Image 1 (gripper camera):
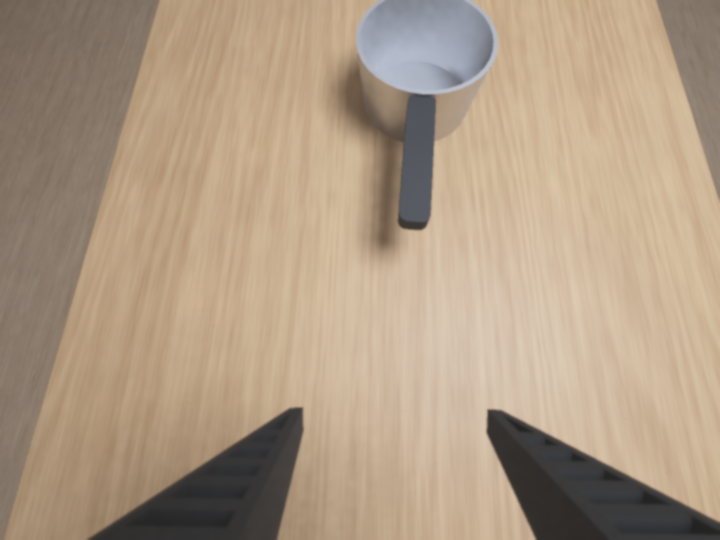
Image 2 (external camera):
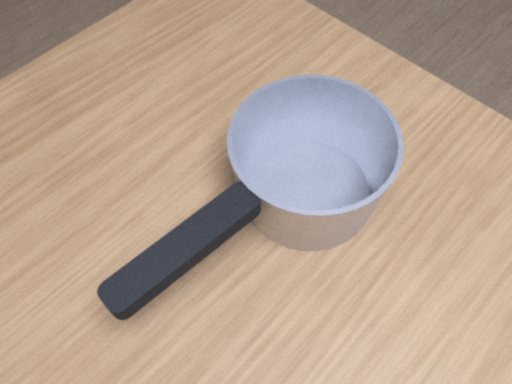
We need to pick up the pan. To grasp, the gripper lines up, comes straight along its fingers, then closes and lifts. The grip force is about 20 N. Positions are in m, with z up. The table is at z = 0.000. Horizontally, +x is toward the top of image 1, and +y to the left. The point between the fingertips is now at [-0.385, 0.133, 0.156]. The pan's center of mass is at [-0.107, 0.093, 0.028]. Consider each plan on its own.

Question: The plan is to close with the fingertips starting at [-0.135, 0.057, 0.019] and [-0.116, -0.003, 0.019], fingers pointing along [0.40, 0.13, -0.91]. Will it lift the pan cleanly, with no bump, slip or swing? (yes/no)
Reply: no

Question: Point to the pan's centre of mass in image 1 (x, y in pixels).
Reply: [419, 83]

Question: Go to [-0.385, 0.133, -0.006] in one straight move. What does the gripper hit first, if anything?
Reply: The table

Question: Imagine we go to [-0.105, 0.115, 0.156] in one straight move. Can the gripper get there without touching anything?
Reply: Yes
